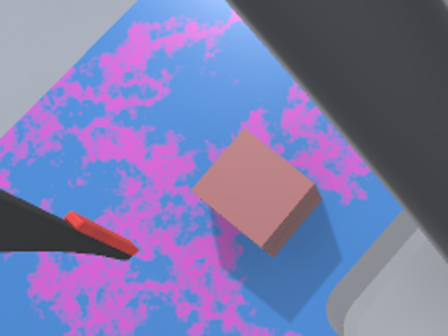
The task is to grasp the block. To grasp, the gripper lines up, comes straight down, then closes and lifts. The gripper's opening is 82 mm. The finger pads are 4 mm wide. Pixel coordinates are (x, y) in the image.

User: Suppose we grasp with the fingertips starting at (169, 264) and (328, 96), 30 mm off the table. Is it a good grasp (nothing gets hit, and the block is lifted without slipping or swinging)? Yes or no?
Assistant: No
